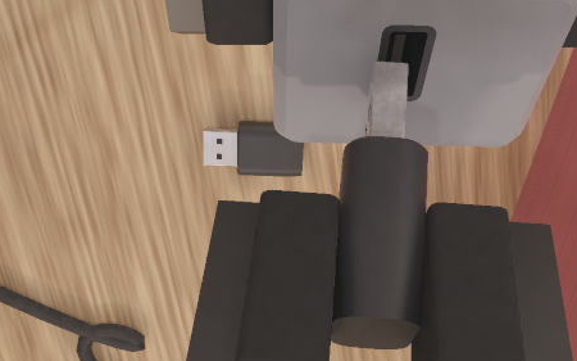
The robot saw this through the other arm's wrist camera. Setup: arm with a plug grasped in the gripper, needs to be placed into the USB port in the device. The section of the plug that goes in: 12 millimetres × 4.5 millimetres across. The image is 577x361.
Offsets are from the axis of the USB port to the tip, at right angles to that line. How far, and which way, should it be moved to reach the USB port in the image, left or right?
2.3 mm right
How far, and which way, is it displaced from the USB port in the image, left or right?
2.3 mm left
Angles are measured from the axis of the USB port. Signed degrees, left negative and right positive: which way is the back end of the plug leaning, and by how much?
-6°
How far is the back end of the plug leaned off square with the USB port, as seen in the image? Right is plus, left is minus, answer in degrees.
-6°
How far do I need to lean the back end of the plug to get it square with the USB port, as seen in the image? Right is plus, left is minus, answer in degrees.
6°
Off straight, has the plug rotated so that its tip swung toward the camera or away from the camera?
Toward the camera
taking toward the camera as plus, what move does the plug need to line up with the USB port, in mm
+1.3 mm
